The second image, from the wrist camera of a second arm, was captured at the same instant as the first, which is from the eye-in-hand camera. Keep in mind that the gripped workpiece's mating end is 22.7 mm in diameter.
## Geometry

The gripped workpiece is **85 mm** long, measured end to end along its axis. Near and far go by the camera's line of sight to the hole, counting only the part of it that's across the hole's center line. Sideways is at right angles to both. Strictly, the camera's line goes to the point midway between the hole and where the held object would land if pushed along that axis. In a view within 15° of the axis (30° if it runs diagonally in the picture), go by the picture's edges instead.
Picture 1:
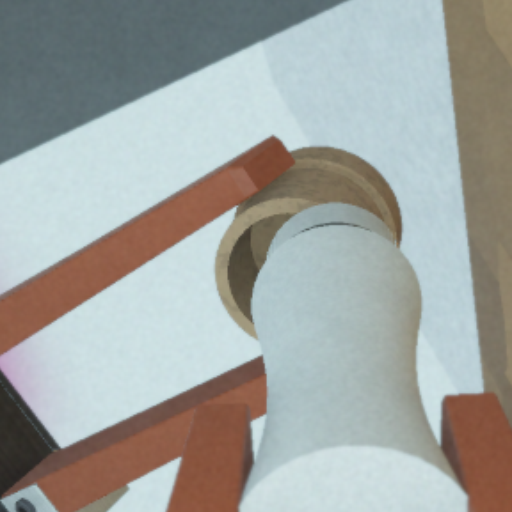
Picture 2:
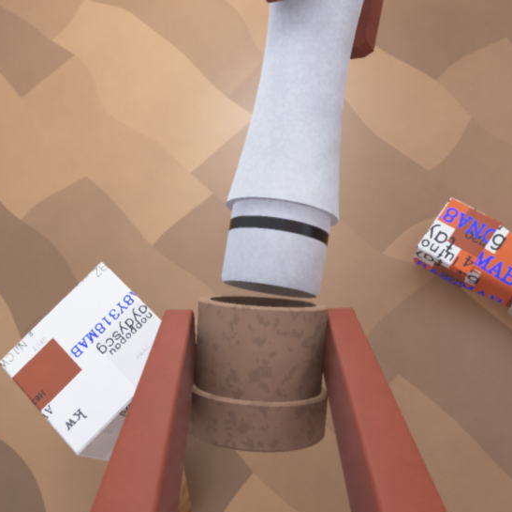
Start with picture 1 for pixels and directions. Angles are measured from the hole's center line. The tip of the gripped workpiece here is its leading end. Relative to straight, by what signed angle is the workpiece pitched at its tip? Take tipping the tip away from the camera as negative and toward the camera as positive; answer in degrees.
-5°
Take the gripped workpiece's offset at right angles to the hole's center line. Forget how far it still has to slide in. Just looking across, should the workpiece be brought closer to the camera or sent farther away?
farther away
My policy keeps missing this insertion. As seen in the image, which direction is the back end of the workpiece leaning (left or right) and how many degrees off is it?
Right, 9 degrees
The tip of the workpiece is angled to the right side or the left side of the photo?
It is angled to the left side.
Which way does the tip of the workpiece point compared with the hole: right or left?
Left
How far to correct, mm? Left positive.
5.2 mm
